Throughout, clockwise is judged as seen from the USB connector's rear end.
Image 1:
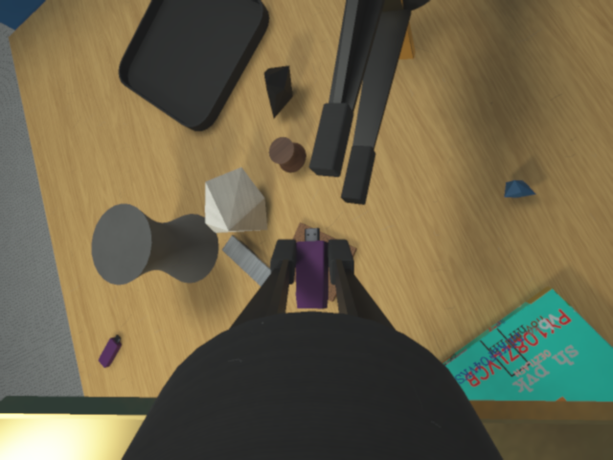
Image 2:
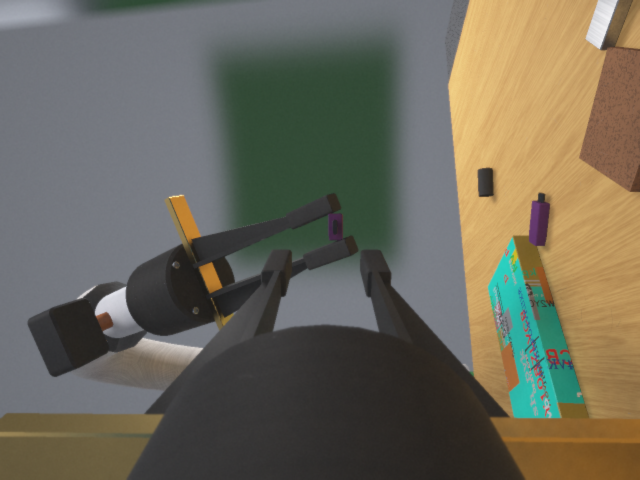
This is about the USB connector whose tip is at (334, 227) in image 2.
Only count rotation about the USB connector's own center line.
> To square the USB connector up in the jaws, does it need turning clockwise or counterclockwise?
Clockwise

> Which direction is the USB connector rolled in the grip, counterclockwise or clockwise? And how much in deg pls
Counterclockwise, 21 deg
